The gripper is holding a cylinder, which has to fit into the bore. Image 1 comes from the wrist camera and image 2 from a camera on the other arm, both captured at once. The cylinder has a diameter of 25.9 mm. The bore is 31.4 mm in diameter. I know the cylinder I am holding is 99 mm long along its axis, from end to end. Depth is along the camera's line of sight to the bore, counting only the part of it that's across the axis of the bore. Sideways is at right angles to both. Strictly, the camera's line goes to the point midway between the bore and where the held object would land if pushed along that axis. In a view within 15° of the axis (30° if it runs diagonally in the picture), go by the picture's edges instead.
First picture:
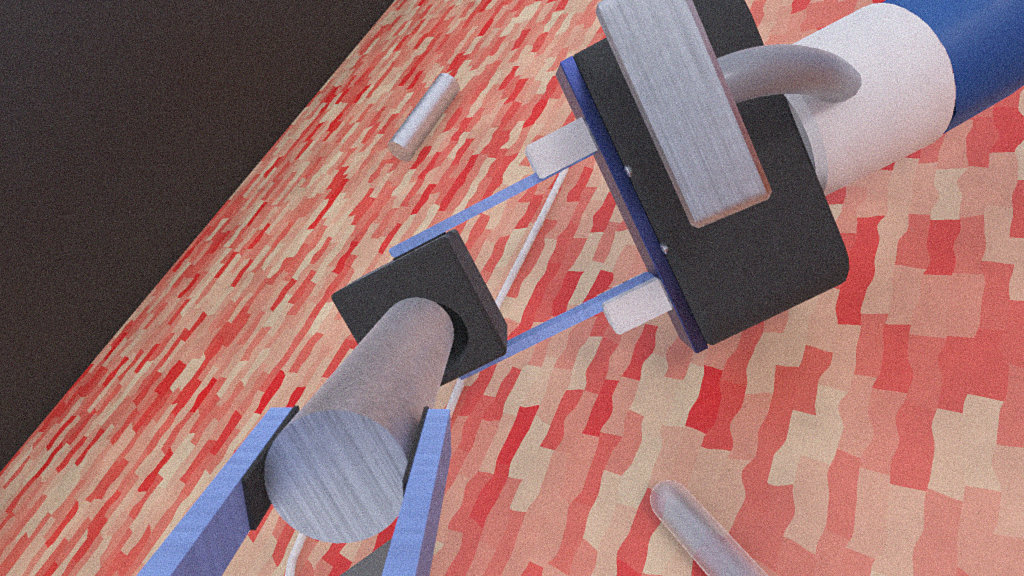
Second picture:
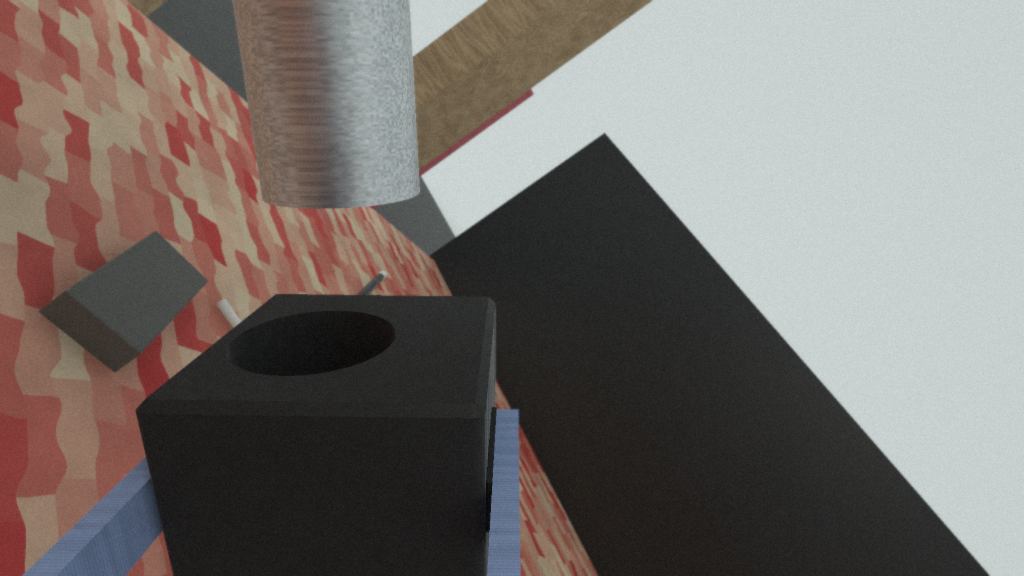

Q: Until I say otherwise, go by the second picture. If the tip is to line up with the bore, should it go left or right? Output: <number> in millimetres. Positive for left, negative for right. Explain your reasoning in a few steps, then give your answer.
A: Tip at (343, 193), bore at (314, 338)
Gap along the axis ≈ 29.5 mm
Pushed straight in, it lands at (356, 349)
Its miss has a component of 40.6 px right
Scale that way ≈ 5.45 px/mm
Offset = 40.6 / 5.45 = 7.4 mm
Answer: +7.4

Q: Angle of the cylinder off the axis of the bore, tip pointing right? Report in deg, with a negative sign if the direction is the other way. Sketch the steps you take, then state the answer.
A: Tip at (343, 193)
20 mm back along its center line: (331, 68)
If it were straight, that would be at (333, 68)
The difference has a component of 2.4 px left
At about 6.53 px/mm, that's 2.4 / 6.53 = 0.4 mm
Its tail end leans asin(0.4 / 20) = 1° that way, so its tip points right
Answer: +1

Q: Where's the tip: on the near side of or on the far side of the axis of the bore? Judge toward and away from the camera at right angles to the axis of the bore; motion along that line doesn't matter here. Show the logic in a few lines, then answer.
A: The second picture: tip at (343, 193), bore at (314, 338)
The first picture: tip at (417, 333), bore at (430, 339)
Let g be the gap along the axis, d the offset away from the second picture's camera, and s the offset to the right in the second picture
s ≈ 7.5 mm
In the second picture it looks 24.2 mm out along the axis: 0.92 g + 0.38 d - 0.01 s = 24.2
In the first picture it looks 0.2 mm out along the axis: 0.31 g + 0.92 d - 0.25 s = 0.2
Solving: g = 29.6 mm, d = -7.7 mm
Answer: Near side
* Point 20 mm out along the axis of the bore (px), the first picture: (422, 354)
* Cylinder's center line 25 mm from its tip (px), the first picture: (405, 354)
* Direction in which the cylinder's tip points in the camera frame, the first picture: [-0.02, -0.18, 0.98]
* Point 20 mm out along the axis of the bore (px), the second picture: (304, 239)
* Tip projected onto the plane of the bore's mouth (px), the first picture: (429, 314)

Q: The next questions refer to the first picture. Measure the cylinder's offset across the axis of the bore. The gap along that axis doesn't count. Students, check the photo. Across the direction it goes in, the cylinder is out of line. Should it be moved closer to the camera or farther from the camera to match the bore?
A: Farther

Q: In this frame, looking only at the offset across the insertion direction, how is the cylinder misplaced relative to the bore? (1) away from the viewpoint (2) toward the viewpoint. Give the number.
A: 2
